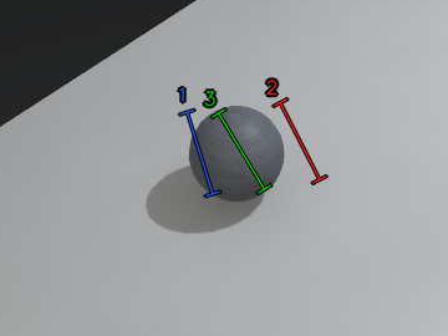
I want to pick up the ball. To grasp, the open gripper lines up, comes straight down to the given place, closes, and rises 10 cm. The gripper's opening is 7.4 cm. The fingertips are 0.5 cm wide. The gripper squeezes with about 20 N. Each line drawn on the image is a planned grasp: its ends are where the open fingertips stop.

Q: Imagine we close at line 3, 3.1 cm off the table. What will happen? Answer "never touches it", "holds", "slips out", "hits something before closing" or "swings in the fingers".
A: holds
